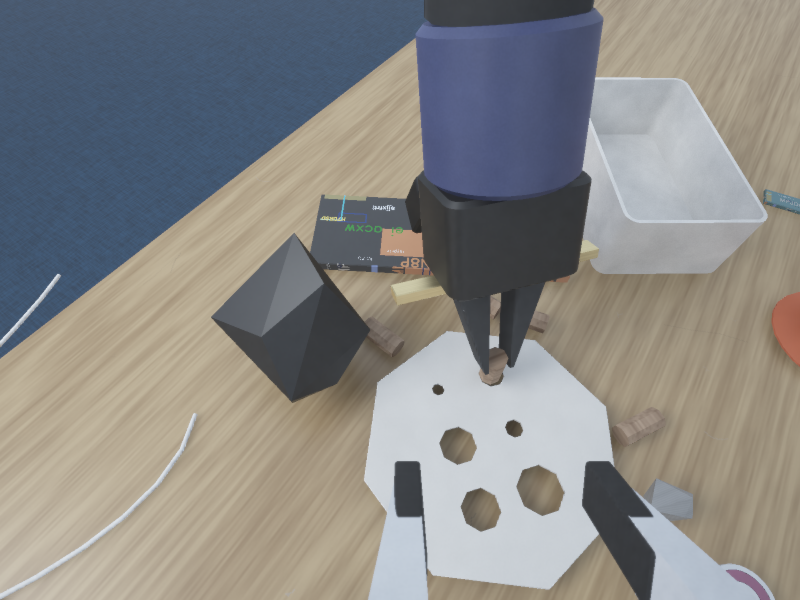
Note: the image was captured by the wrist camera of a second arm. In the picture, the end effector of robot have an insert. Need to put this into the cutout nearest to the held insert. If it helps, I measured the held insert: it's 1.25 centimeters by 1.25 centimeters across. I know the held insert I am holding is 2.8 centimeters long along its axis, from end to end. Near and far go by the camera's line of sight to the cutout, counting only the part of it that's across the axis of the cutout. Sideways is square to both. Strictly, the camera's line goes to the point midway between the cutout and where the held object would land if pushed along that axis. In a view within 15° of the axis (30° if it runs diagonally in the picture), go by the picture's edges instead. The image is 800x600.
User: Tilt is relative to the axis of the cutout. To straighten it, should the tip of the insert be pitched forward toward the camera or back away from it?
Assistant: The tip should be pitched forward toward the camera.
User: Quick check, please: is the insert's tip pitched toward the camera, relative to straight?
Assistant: No
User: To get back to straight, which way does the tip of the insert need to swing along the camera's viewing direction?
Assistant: Toward the camera
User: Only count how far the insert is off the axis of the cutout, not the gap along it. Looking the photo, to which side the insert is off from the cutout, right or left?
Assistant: Left
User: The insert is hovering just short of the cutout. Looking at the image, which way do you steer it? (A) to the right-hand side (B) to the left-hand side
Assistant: A
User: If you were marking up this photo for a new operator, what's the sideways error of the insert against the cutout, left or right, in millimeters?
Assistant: Left, 1.2 mm
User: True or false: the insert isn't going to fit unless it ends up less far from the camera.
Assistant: False
